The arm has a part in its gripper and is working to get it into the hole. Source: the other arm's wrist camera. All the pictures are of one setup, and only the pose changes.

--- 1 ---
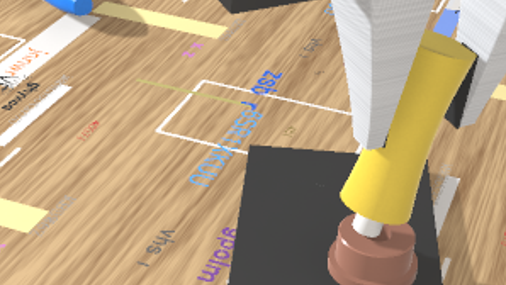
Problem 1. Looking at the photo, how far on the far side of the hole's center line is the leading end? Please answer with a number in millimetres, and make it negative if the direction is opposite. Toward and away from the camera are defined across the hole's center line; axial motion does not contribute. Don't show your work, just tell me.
-1.8
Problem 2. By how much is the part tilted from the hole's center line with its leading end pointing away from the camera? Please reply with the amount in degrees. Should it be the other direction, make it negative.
-10.1
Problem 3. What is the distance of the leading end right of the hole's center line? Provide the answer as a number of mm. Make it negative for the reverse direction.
-3.3
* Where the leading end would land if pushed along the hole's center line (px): (365, 234)
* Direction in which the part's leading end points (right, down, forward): [-0.28, 0.85, 0.45]

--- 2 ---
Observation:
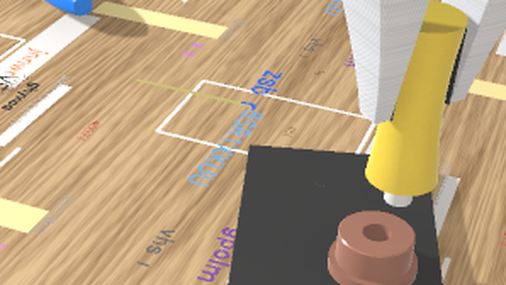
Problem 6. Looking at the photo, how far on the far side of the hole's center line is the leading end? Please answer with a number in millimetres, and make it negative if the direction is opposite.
9.3
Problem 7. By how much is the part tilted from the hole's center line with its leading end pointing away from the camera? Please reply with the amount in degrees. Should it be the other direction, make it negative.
0.0
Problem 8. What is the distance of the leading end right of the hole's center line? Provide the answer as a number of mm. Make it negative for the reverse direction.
4.5
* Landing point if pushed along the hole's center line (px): (395, 216)
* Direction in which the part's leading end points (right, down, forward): [-0.06, 0.80, 0.59]

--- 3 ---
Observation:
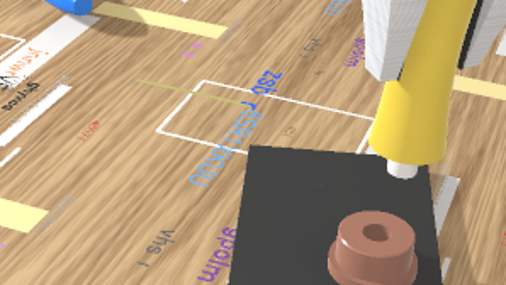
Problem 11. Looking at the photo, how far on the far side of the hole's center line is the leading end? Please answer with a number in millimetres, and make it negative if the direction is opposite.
-2.1
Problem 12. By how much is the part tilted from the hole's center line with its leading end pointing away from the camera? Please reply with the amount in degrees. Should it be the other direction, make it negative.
-1.6
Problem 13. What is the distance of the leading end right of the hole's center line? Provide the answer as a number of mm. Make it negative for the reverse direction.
4.2
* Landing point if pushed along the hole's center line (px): (390, 239)
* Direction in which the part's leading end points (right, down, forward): [-0.10, 0.81, 0.57]

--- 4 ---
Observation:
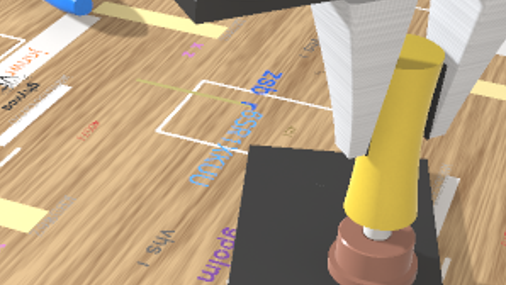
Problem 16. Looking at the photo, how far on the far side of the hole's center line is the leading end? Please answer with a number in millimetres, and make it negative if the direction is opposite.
0.0
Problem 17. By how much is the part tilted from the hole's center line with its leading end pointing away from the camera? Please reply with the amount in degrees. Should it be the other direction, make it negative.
0.0
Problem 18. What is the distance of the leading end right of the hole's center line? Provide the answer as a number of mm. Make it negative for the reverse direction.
0.0
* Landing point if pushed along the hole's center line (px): (376, 232)
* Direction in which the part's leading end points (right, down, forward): [-0.06, 0.80, 0.59]

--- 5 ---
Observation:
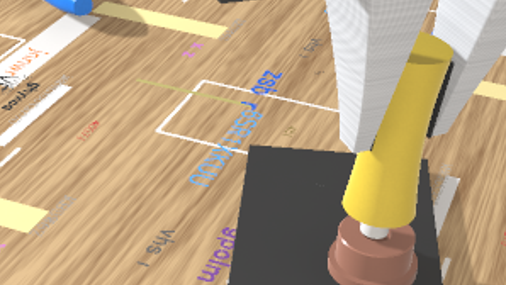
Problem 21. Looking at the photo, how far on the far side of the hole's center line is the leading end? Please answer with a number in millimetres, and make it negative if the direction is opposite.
-1.5
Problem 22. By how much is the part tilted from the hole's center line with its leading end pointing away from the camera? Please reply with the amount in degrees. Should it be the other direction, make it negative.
-2.0
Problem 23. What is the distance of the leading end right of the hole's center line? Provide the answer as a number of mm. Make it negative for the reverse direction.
-0.9
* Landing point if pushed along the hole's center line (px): (373, 235)
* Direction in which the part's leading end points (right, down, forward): [-0.11, 0.82, 0.57]

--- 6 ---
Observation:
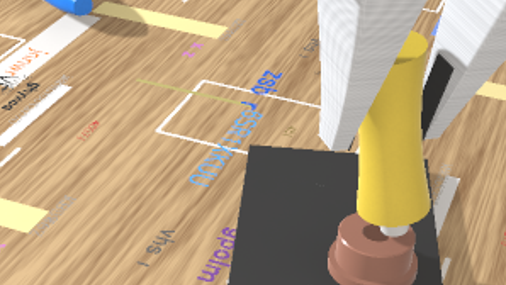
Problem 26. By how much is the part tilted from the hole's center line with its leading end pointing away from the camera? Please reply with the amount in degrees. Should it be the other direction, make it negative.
1.8
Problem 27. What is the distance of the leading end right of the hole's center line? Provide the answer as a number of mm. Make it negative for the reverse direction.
4.8
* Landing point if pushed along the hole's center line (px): (393, 234)
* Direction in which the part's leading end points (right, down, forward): [0.11, 0.80, 0.59]
